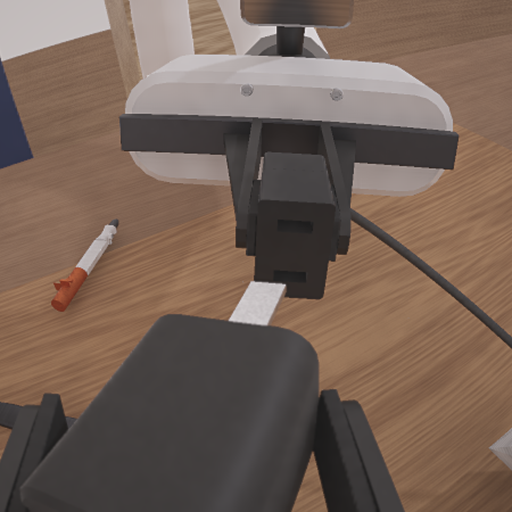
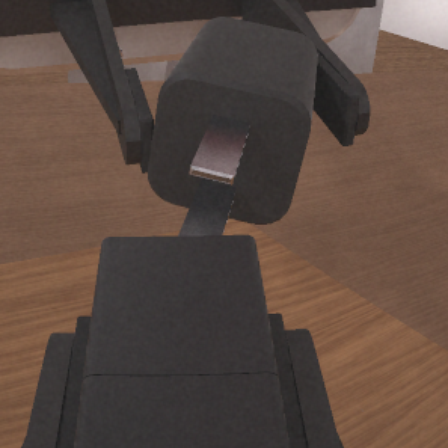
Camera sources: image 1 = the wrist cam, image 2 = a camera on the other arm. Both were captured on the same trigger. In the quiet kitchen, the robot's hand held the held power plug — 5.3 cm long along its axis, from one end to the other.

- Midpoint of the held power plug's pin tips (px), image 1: [272, 314]
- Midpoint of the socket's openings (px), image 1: [292, 252]
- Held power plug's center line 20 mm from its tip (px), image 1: [234, 391]
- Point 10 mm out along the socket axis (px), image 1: [292, 277]
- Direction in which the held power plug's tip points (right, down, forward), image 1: [0.42, -0.42, 0.80]
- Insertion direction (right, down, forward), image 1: [0.19, -0.41, 0.89]
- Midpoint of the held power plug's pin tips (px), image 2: [203, 212]
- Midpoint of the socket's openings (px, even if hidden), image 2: [179, 316]
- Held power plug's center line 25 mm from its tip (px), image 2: [231, 136]
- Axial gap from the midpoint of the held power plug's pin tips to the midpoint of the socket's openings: 21.9 mm
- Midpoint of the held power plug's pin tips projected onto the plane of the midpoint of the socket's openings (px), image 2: [211, 320]
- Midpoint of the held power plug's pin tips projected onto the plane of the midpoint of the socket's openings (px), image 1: [275, 254]
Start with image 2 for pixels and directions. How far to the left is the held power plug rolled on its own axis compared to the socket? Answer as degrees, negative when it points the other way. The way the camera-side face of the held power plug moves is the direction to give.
-8.8
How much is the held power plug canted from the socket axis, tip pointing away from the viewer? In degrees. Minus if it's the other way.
-2.9
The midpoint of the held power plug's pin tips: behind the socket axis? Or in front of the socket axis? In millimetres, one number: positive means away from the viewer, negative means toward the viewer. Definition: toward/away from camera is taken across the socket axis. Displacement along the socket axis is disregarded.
0.8
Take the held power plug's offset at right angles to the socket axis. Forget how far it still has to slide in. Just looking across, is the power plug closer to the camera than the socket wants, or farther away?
farther away
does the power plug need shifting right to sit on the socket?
no
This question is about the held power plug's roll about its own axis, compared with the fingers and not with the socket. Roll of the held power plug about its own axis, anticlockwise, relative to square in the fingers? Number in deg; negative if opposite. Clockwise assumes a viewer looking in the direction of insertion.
9.8
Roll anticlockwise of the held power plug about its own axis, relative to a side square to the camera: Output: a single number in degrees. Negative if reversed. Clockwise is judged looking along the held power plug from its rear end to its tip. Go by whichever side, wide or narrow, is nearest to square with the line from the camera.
-7.2
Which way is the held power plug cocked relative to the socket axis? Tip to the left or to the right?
Left
